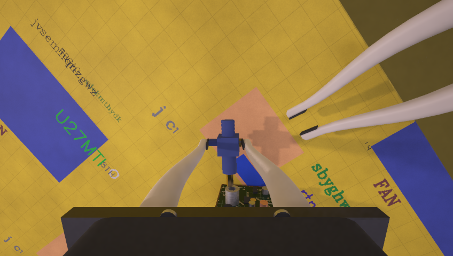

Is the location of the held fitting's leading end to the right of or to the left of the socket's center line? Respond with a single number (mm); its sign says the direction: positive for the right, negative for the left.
-2

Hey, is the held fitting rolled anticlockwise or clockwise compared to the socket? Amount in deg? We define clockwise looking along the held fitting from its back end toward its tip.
Unclear from this view: probably between 10° clockwise and 51° anticlockwise. A closer look or another angle would help.

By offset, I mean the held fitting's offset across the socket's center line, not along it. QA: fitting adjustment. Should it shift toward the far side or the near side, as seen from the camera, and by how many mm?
Near side, 3 mm

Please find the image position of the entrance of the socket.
(232, 188)

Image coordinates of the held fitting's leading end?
(230, 185)

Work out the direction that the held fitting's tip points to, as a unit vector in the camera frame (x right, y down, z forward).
[0.04, 0.97, 0.24]

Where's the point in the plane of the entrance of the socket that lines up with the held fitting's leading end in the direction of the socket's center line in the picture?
(230, 186)
